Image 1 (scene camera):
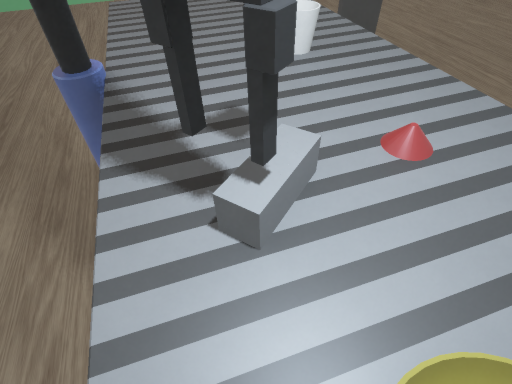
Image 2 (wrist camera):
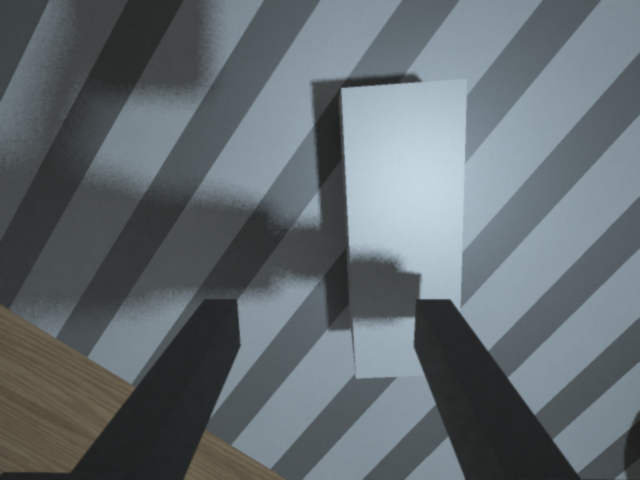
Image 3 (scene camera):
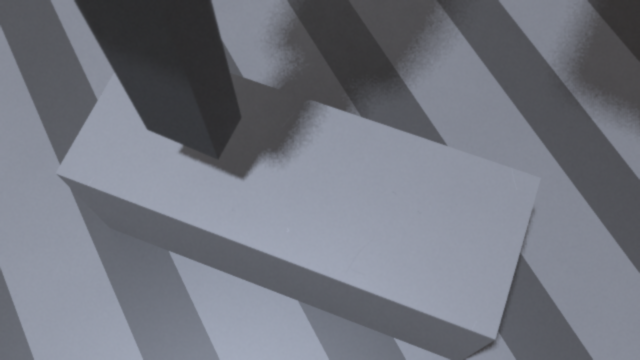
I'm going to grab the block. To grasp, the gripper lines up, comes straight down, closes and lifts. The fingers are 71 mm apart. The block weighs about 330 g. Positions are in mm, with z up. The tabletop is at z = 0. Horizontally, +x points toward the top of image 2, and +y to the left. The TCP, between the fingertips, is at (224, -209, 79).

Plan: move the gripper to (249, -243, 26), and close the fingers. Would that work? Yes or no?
Yes

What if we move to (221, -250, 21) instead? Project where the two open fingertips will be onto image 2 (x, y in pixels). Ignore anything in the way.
(338, 279) and (468, 279)

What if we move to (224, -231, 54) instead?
(298, 298) and (451, 298)

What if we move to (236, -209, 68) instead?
(243, 286) and (411, 286)

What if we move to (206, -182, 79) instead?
(177, 360) and (346, 361)
